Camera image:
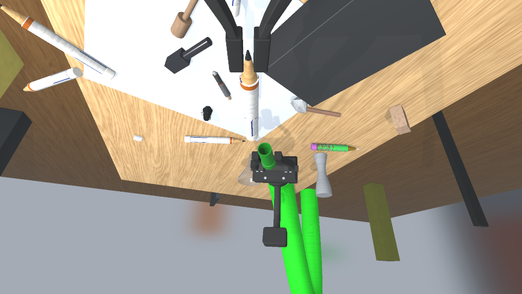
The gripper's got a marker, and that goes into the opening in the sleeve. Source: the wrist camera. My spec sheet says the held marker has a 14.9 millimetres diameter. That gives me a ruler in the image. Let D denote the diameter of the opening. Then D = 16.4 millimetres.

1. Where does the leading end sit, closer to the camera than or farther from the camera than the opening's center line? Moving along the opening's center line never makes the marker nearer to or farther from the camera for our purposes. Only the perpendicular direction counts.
Farther

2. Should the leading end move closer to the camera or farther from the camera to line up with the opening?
Closer

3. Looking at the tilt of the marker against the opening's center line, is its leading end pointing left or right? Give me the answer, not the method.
Left

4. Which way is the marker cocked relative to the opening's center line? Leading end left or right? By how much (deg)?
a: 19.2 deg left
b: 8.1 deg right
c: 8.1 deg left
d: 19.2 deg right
c

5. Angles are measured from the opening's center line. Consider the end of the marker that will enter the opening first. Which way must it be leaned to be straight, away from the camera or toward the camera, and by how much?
Toward the camera, 4.9°

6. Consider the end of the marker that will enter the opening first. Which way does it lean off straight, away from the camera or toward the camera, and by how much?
Away from the camera, 4.9°

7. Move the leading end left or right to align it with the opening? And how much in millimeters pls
9 mm right

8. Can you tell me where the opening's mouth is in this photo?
(264, 149)

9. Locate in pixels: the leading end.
(251, 135)

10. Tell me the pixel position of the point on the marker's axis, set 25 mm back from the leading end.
(251, 126)

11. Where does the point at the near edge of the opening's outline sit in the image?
(266, 154)

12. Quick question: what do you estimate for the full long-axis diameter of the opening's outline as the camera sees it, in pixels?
12

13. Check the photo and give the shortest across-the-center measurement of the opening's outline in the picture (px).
11

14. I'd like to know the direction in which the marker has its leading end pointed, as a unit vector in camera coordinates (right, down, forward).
[0.00, 0.37, 0.93]

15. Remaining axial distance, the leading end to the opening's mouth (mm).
Hard to tell from this far: about 30 to 62 mm. A closer look would help.

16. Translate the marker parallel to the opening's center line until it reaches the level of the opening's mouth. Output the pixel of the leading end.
(257, 147)
